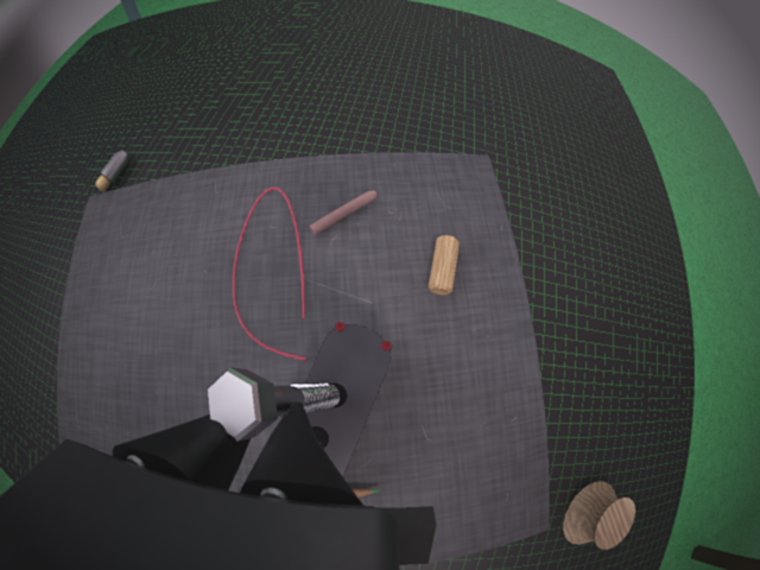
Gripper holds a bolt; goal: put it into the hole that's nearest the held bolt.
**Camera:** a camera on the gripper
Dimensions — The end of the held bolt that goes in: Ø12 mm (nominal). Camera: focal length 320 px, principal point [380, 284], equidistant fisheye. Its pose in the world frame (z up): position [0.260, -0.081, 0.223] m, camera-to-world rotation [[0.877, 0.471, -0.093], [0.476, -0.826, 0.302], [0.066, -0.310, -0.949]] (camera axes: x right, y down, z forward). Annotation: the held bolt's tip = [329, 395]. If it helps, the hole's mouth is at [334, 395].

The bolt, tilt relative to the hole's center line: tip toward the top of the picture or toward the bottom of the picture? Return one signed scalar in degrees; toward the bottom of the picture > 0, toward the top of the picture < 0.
-1

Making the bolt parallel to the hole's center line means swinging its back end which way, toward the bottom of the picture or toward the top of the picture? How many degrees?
Up, 1 deg

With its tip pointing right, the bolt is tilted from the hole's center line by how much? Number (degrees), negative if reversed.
16

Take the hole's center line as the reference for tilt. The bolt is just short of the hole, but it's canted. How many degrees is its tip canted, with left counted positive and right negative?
-16°

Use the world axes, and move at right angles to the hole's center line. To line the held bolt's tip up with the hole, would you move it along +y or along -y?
+y

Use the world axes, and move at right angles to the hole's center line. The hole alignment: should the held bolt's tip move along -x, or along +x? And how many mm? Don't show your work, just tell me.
+x, 1.7 mm

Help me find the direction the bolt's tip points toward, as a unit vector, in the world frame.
[0.23, 0.15, -0.96]

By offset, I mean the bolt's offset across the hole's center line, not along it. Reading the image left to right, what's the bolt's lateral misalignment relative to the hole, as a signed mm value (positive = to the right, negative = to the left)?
-2.0 mm

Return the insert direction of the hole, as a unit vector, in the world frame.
[0.00, 0.00, -1.00]

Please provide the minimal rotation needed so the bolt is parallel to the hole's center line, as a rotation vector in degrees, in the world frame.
[-9, 13, 0]
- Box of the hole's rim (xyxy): [322, 382, 347, 407]
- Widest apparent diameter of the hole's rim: 25 px
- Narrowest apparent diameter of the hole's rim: 25 px
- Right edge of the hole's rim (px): [347, 395]
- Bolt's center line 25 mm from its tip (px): [309, 398]
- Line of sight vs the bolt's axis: 21 deg
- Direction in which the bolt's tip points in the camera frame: [0.20, 0.28, 0.94]
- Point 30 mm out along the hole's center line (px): [329, 397]

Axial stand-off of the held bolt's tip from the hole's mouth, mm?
Hard to tell when looking along the axis: probably 0 to 15 mm. A look from the side would help.
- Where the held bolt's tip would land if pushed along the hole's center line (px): [330, 395]
